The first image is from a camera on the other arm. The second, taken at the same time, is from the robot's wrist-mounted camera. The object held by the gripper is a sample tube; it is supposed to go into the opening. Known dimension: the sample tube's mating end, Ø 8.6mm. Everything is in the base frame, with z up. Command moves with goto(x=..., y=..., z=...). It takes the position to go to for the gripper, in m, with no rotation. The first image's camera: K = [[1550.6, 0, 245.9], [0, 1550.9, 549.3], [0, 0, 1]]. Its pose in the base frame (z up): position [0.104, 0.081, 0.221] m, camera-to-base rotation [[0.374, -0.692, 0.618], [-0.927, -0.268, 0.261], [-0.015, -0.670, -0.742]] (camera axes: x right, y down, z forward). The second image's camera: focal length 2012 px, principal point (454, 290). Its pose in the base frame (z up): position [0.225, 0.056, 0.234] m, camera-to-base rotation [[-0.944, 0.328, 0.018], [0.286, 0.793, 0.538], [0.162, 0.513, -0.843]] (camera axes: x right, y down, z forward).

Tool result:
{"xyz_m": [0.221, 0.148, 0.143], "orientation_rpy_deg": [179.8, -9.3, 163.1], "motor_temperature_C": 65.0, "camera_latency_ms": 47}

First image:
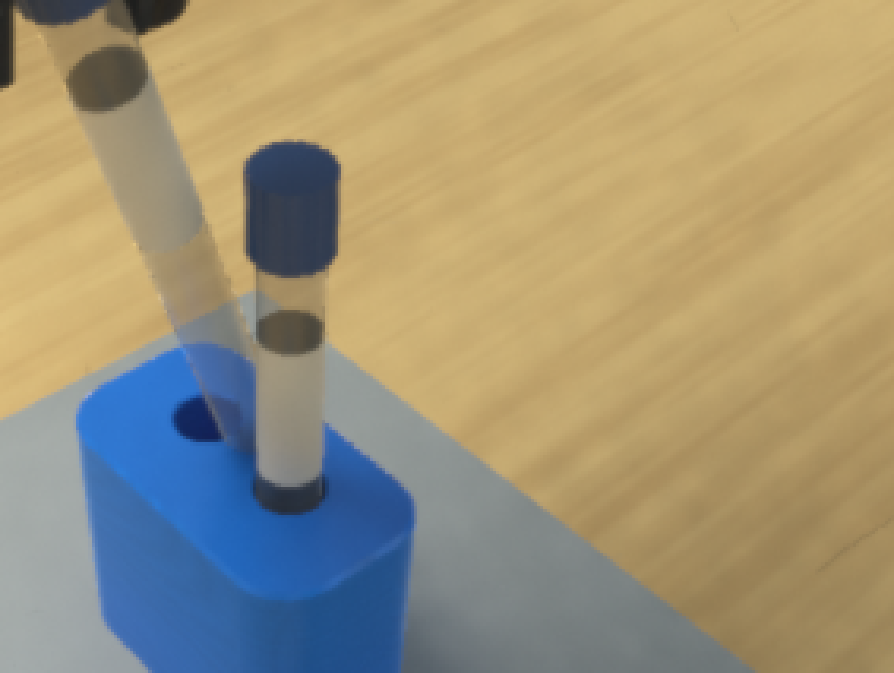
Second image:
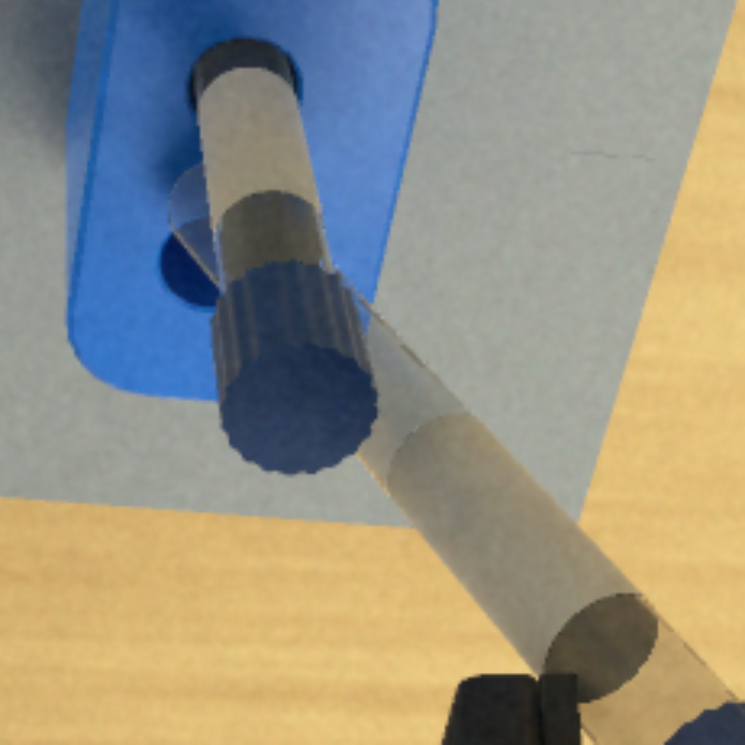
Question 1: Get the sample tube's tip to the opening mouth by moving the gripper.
goto(x=0.223, y=0.156, z=0.141)
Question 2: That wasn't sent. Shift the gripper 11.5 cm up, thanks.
goto(x=0.221, y=0.148, z=0.258)
